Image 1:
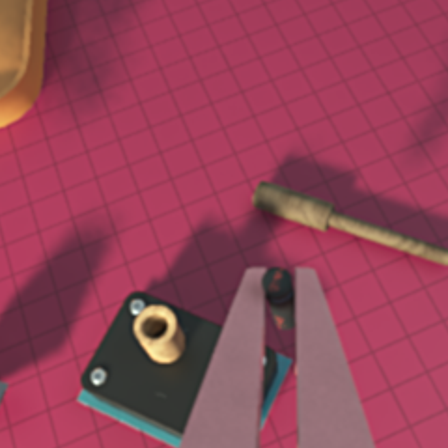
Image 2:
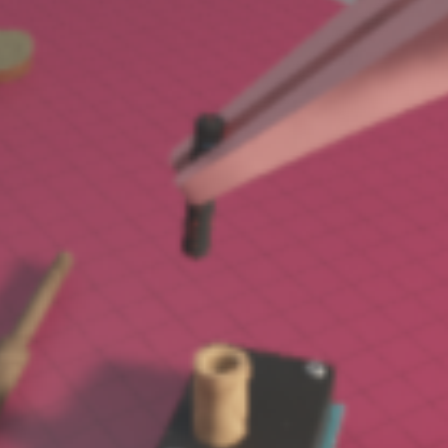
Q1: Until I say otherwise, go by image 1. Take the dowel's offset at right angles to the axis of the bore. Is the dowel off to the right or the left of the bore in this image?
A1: The right
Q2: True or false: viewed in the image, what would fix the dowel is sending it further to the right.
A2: False
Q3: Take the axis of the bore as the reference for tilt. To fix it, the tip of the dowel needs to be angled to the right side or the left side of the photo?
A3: It needs to be angled to the left side.
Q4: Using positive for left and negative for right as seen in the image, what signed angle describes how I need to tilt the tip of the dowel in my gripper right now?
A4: 4.7°
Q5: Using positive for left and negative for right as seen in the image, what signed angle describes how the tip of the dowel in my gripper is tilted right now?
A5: -4.7°
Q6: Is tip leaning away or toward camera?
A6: away
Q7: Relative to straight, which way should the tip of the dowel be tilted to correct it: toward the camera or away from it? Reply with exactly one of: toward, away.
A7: toward
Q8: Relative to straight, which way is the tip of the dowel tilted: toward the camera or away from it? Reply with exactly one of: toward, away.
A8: away
